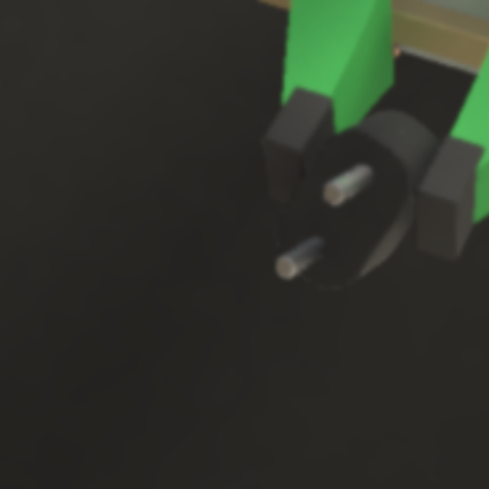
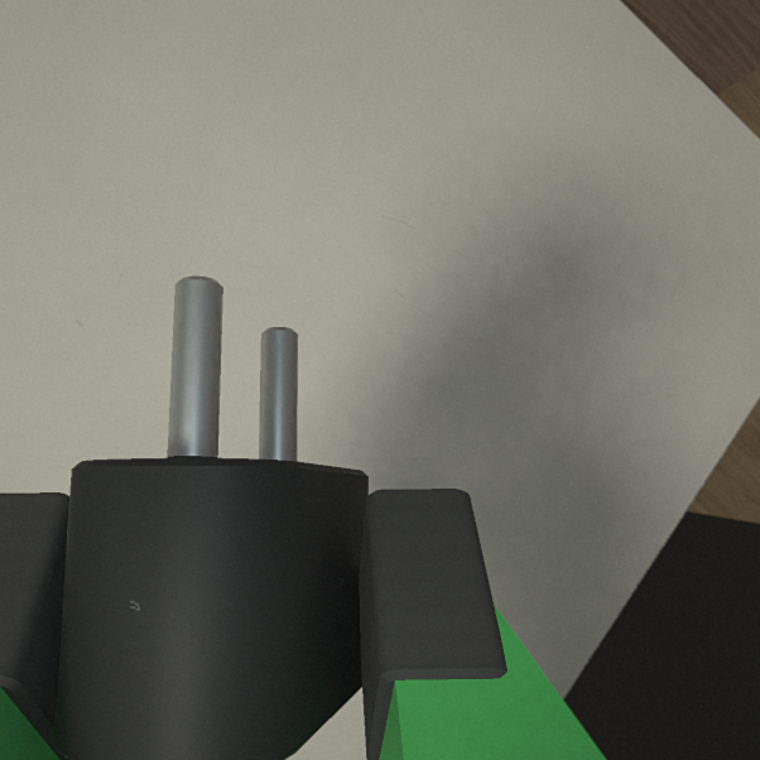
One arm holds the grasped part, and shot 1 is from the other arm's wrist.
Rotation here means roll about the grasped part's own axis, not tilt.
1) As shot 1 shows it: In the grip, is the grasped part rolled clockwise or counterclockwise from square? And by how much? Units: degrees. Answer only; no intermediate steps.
Clockwise, 20°
